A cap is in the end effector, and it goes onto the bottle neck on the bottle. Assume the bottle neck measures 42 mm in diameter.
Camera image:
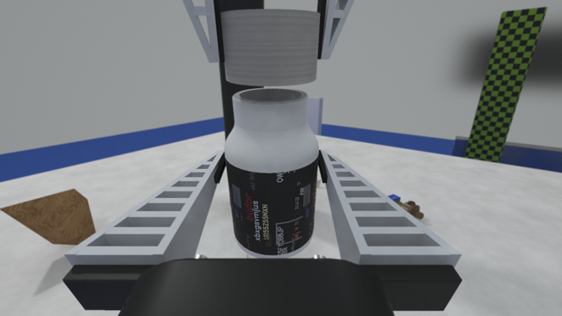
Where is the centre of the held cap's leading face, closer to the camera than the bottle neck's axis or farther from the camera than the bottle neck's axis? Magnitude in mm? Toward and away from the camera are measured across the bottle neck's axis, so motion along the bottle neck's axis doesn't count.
Unclear from this view: probably between 15 mm closer and 3 mm closer. A closer look or another angle would help.
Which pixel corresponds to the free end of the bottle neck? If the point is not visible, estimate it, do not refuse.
(270, 94)
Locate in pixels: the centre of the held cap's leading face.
(271, 78)
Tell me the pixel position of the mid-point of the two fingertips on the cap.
(271, 60)
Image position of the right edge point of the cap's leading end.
(315, 78)
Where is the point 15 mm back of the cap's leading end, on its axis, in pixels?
(270, 47)
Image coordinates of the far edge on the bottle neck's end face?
(270, 87)
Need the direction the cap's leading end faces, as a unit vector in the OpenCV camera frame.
[0.00, 0.90, 0.44]
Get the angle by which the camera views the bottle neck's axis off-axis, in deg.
79
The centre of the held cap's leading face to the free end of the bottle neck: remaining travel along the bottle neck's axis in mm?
9 mm
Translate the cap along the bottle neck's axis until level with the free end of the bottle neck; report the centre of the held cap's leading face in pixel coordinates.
(271, 95)
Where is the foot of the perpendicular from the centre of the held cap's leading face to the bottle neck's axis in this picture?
(270, 77)
